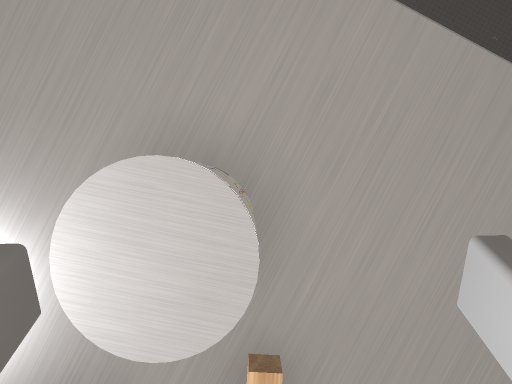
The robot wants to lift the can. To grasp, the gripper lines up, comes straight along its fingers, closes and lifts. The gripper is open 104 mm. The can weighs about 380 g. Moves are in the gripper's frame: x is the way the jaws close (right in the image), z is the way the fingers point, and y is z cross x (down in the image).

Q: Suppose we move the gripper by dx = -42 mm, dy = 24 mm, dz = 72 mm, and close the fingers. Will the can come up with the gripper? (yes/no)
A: yes
